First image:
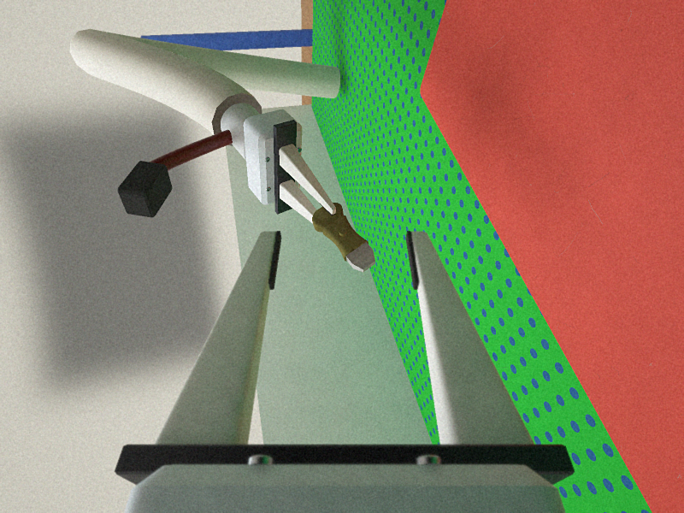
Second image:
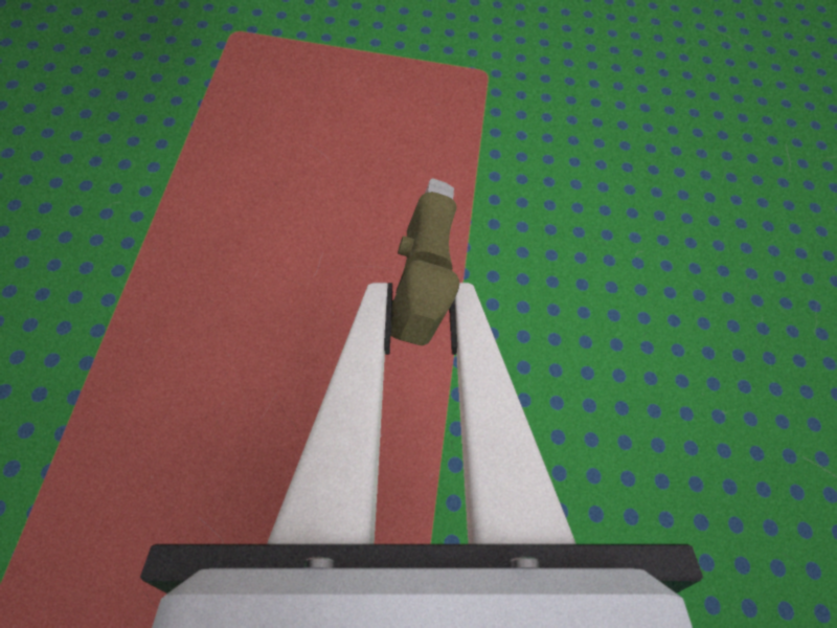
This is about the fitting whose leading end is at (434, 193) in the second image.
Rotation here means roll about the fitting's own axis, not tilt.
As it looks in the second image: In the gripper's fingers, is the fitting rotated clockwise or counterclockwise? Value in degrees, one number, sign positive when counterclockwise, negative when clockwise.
-18

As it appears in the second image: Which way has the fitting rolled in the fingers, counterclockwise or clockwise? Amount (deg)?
18° clockwise

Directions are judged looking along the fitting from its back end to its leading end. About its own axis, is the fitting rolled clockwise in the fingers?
yes
